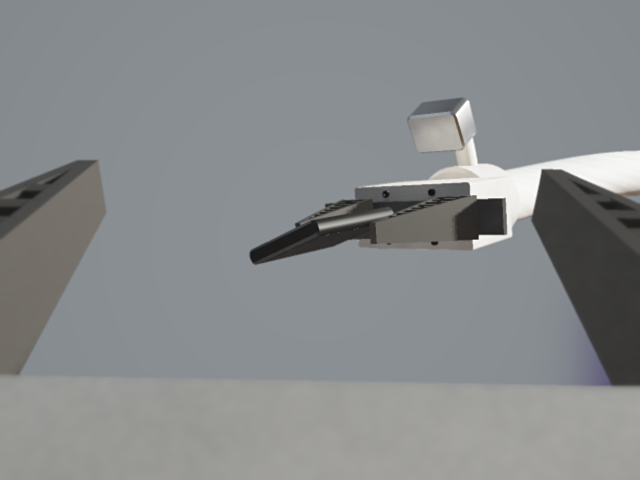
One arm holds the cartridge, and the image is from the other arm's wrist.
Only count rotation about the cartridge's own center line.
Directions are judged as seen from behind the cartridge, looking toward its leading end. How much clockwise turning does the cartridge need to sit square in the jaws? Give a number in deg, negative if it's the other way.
-20
